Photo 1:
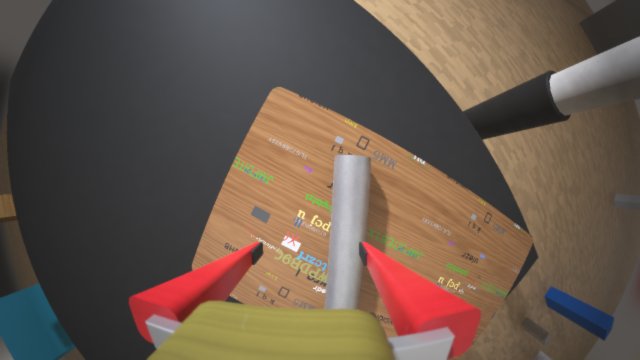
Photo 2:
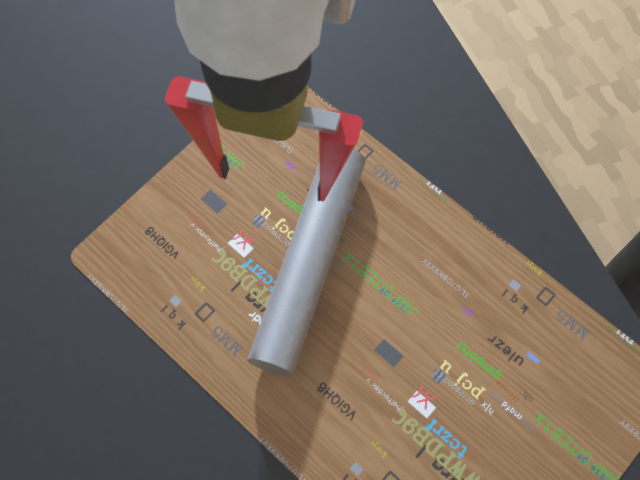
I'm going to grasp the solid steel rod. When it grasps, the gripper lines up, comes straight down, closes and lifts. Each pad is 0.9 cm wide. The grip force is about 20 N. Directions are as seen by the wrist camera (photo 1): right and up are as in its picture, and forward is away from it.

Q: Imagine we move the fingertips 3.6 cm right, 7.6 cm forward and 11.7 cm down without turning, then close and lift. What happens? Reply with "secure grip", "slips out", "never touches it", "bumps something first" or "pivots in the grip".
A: pivots in the grip

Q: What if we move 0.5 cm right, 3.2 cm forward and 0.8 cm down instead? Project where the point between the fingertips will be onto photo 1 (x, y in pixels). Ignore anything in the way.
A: (318, 246)
